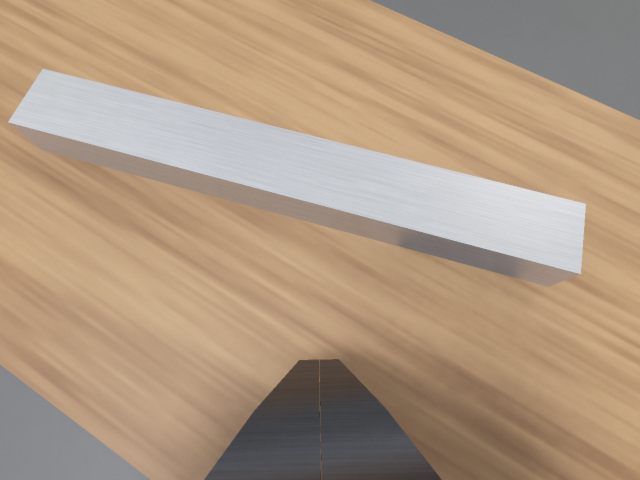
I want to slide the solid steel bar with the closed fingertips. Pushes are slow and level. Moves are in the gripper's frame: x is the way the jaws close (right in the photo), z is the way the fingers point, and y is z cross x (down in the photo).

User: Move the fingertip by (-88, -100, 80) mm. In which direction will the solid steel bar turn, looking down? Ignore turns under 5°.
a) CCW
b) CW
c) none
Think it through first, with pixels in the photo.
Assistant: The push goes from (319, 374) to (118, 78).
In the photo, it goes mostly up.
The center of mass is at (288, 174).
The push's line passes left of the center of mass.
Pushing up, left of the center of mass, turns it clockwise.
Answer: b

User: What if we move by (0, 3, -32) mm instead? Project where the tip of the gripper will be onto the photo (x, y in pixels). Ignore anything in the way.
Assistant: (320, 462)

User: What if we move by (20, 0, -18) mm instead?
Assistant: (386, 412)

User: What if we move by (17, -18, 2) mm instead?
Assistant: (368, 326)

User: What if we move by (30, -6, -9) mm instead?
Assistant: (413, 374)
